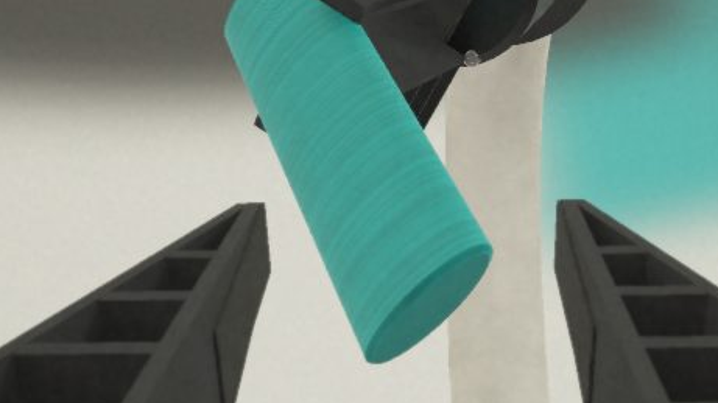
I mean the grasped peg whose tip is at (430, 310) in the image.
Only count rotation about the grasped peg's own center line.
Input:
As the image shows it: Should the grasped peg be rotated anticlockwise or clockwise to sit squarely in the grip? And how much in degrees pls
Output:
anticlockwise, 16 degrees

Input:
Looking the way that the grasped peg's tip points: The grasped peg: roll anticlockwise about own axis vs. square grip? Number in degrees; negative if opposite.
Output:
16
